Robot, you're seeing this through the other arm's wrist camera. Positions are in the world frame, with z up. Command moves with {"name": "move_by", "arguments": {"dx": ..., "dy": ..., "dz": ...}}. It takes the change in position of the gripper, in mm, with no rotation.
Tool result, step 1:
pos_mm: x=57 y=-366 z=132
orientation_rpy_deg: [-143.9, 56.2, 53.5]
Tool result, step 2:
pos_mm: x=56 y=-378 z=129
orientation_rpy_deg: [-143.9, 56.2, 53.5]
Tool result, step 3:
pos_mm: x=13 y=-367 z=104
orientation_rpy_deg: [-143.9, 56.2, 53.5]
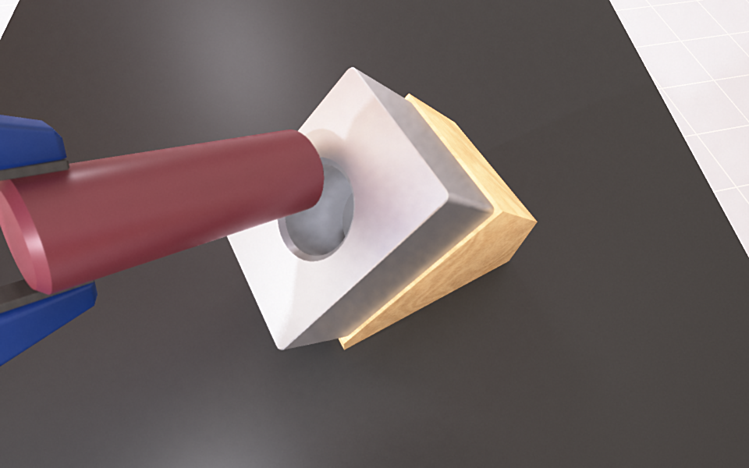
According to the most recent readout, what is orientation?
[-143.9, 56.2, 53.5]
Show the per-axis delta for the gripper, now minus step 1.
x=-44 y=-1 z=-28
